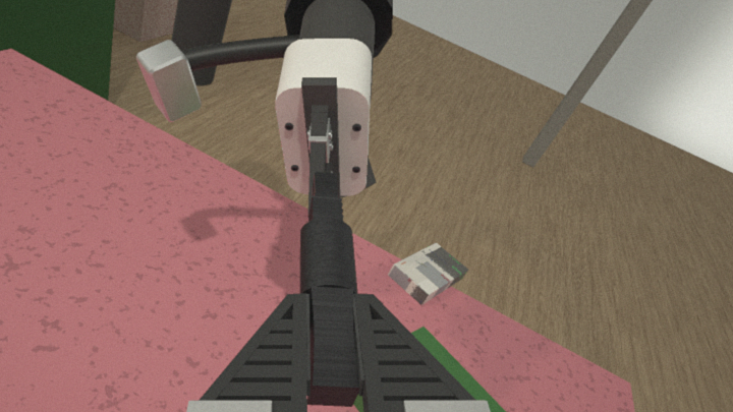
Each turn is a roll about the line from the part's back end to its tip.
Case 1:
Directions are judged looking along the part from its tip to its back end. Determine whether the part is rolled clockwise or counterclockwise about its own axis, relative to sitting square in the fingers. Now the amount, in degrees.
7° counterclockwise
